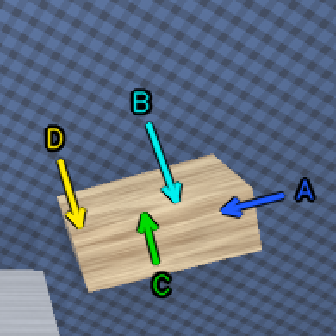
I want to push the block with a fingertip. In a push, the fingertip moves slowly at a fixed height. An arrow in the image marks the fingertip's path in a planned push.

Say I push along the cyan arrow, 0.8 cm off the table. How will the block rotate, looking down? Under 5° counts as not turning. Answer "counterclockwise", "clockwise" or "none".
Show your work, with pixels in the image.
The push goes from (149, 125) to (175, 199).
In the image, it goes mostly down.
The center of mass is at (152, 221). Projected to the push's height, it's at (145, 211).
The push's line passes right of the center of mass.
Pushing down, right of the center of mass, turns it clockwise.
Answer: clockwise
